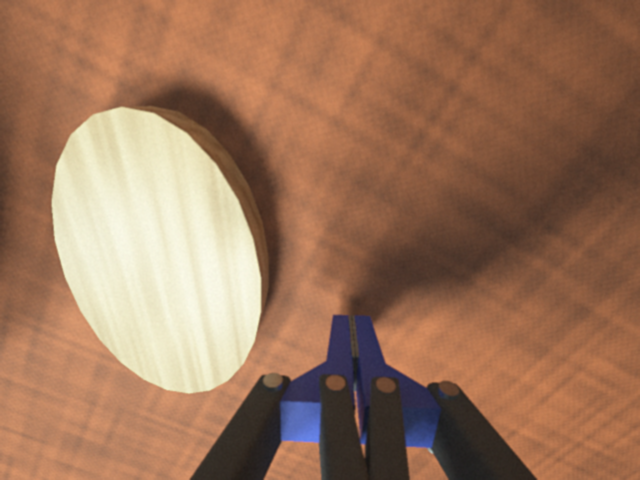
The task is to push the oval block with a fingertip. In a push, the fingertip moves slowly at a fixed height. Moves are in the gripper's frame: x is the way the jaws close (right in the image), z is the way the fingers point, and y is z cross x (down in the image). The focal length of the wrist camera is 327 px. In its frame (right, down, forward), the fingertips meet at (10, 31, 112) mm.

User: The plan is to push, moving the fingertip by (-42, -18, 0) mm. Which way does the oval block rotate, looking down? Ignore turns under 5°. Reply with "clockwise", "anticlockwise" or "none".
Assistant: none
